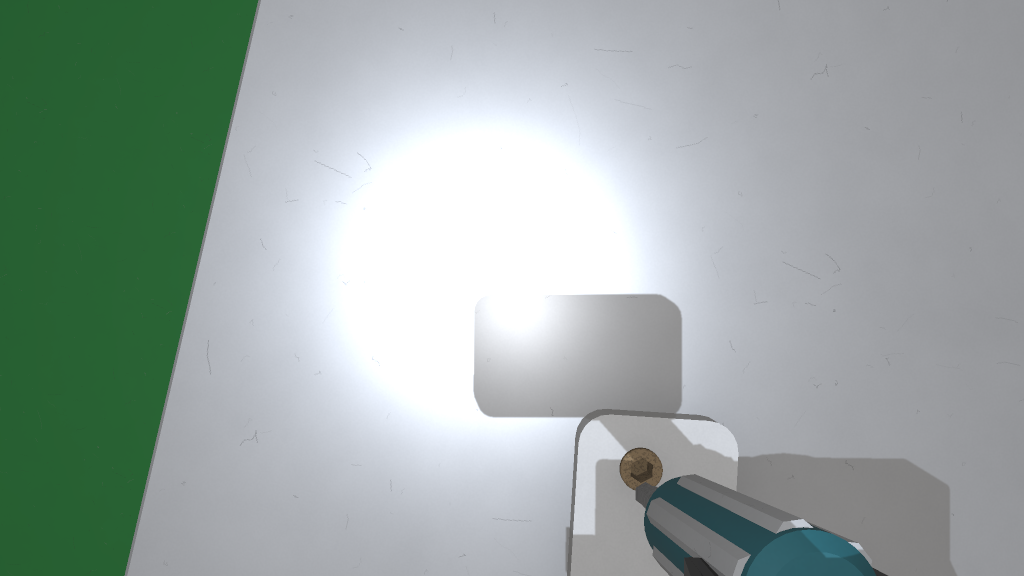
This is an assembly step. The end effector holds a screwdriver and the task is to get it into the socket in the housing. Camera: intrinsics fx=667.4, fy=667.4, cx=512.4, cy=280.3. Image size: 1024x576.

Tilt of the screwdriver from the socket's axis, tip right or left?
left
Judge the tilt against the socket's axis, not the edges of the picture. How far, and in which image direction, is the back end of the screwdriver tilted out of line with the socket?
3° to the right
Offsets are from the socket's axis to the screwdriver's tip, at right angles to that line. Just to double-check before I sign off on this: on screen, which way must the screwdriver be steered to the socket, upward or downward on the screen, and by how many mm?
Upward, 6.8 mm
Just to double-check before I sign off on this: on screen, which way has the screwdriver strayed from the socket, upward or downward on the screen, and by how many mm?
Downward, 6.8 mm
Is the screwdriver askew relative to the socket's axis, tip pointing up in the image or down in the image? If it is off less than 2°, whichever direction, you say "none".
down
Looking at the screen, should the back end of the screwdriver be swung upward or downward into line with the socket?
downward
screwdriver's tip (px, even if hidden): (645, 493)
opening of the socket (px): (641, 470)
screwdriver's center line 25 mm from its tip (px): (664, 506)
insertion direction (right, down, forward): [0.01, 0.03, 1.00]
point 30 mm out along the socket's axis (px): (659, 494)
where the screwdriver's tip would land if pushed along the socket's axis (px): (642, 489)
